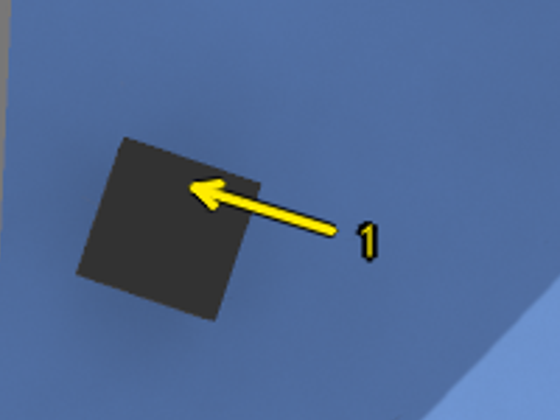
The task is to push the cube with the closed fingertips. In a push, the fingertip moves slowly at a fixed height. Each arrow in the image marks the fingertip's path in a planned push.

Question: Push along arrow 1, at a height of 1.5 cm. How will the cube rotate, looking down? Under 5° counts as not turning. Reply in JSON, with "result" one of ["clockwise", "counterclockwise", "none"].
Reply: {"result": "counterclockwise"}
